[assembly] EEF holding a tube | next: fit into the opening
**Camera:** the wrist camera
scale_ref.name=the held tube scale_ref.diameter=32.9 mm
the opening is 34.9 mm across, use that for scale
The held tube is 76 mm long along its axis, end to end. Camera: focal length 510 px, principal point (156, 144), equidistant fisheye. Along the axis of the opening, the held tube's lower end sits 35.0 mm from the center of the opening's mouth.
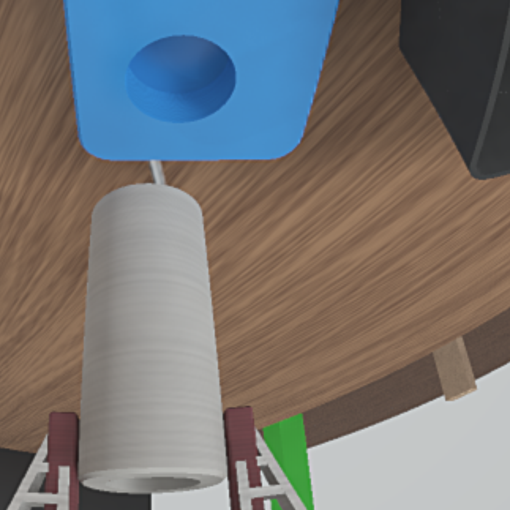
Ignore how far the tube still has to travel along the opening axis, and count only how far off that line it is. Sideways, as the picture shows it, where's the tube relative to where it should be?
Too far left
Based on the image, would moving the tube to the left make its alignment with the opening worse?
Yes
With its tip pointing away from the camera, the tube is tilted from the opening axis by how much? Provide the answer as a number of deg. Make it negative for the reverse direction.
2
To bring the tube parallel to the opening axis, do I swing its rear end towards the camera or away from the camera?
Away
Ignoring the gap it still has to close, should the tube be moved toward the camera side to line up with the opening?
Yes
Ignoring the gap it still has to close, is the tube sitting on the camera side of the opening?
No
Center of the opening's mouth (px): (180, 82)
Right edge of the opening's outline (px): (236, 79)
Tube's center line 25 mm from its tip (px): (148, 293)
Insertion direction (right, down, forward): [-0.02, -0.71, 0.70]
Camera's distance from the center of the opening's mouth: 15.9 cm
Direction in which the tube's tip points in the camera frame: [-0.03, -0.68, 0.73]
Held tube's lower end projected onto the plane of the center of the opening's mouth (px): (146, 137)
